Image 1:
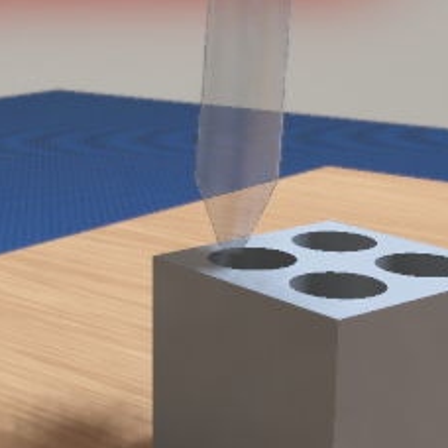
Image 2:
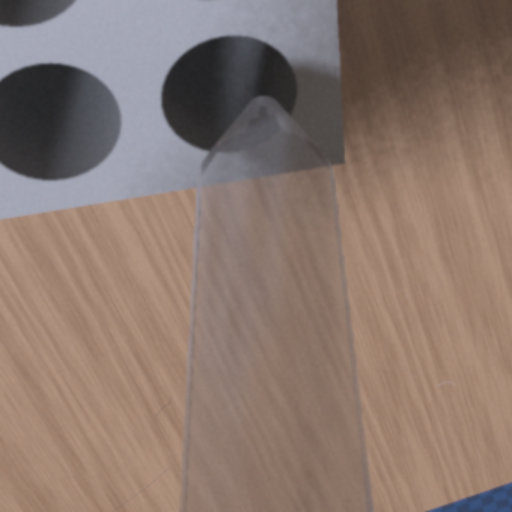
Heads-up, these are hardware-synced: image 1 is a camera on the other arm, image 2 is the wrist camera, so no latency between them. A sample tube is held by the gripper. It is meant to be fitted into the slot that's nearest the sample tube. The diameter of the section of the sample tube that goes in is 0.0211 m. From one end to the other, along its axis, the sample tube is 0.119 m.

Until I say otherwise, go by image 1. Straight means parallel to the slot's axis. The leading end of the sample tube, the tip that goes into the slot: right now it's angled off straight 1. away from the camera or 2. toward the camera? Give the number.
2
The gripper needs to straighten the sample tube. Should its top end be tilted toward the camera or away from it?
toward
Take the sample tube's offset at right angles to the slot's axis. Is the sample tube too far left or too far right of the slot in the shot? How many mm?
Left, 5.5 mm
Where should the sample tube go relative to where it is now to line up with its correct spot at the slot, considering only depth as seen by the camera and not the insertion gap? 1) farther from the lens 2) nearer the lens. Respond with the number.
1
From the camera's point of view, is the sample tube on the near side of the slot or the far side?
The near side.
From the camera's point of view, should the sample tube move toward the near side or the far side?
Toward the far side.
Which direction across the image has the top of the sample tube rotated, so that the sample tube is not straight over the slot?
Right
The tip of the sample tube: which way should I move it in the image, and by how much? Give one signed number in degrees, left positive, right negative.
-3.1°
